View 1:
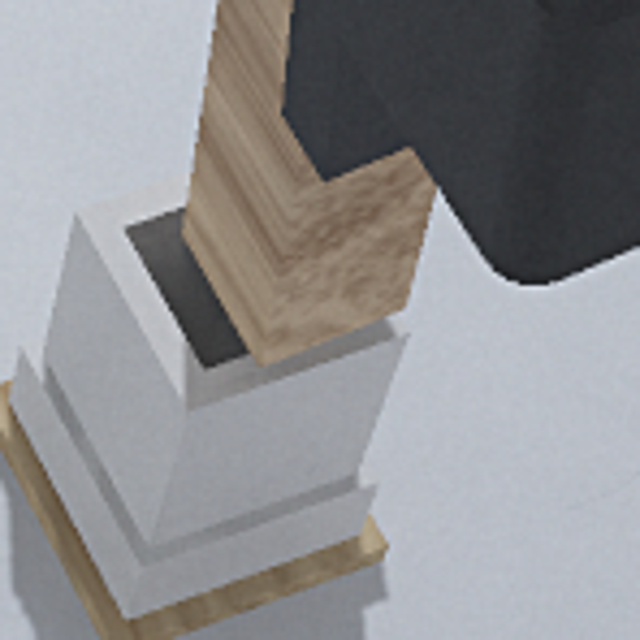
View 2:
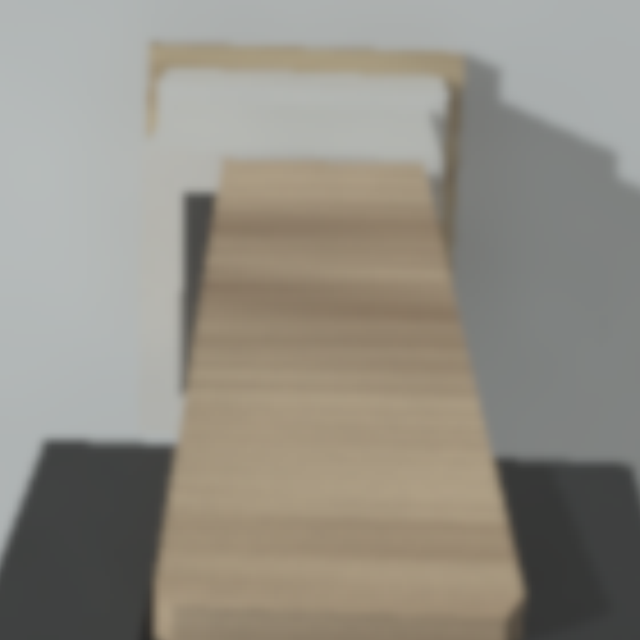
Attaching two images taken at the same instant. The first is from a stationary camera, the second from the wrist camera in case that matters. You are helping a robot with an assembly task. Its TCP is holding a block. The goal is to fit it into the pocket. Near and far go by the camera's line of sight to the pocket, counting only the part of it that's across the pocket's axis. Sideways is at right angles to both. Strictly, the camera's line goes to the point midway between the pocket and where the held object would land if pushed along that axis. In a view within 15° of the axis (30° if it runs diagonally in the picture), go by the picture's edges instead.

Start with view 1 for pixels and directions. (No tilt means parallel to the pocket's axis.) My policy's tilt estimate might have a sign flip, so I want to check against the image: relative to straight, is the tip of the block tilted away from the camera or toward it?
The tip is tilted away from the camera.
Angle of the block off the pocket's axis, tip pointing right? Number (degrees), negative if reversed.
3
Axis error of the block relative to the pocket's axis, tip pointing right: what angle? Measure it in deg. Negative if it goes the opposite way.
3
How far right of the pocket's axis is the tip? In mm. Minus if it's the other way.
5.7
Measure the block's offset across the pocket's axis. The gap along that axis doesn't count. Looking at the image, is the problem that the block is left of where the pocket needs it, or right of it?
It's right of it.
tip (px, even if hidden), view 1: (292, 274)
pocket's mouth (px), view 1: (240, 270)
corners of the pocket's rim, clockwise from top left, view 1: (122, 227), (276, 174), (360, 314), (204, 370)
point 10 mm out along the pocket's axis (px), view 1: (254, 226)
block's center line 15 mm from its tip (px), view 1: (304, 213)
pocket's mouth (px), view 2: (285, 298)
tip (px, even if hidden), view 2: (319, 253)
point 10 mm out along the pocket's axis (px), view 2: (281, 324)
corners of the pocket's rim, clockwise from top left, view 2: (183, 191), (396, 199), (385, 403), (179, 394)
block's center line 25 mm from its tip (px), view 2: (322, 344)
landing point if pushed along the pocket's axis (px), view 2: (319, 251)
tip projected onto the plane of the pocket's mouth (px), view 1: (290, 279)
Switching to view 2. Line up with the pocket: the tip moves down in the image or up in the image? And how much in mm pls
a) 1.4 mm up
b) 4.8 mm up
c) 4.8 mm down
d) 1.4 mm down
c
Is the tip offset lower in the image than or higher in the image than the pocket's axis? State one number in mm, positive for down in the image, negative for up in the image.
-4.8
